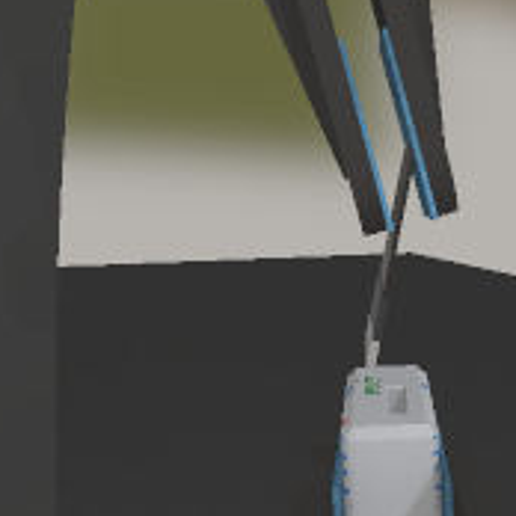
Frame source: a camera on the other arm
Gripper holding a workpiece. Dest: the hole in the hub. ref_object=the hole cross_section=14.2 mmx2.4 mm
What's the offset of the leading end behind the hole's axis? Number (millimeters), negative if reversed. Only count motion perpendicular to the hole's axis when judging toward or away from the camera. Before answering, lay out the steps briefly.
Leading end at (370, 349), hole at (395, 399)
Gap along the axis ≈ 5.4 mm
Pushed straight in, it lands at (372, 386)
Its miss has a component of 13.3 px away from the viewer
Scale that way ≈ 1.81 px/mm
Offset = 13.3 / 1.81 = 7.3 mm
So: 7.3
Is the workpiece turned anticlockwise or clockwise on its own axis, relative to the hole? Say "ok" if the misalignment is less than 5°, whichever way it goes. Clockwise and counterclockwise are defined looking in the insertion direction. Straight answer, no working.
ok
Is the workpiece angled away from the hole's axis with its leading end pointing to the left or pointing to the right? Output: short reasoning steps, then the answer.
Leading end at (370, 349)
20 mm back along its center line: (396, 216)
If it were straight, that would be at (364, 209)
The difference has a component of 32.5 px to the right
At about 7.25 px/mm, that's 32.5 / 7.25 = 4.5 mm
Its back end leans asin(4.5 / 20) = 13° that way, so its leading end points to the left
So: Left
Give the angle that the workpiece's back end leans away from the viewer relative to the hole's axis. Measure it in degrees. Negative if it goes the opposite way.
-10
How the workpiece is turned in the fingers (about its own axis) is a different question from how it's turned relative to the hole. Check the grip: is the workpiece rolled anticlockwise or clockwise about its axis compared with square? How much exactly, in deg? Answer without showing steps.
Clockwise, 5°
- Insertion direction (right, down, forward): [0.04, 0.99, 0.12]
